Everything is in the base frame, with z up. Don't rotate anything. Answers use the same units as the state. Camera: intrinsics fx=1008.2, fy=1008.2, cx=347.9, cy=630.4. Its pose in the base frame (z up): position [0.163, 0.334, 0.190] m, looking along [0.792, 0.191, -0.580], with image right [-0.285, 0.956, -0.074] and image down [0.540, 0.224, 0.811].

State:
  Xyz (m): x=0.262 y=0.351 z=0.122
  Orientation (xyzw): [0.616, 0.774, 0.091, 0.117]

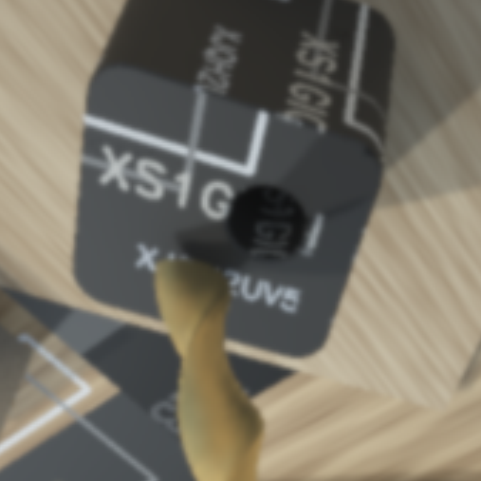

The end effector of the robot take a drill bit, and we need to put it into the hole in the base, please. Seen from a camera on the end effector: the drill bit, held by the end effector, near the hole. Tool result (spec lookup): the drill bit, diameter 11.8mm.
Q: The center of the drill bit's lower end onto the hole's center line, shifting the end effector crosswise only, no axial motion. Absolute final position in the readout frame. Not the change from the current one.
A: x=0.251 y=0.360 z=0.122

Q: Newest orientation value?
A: [0.616, 0.774, 0.091, 0.117]
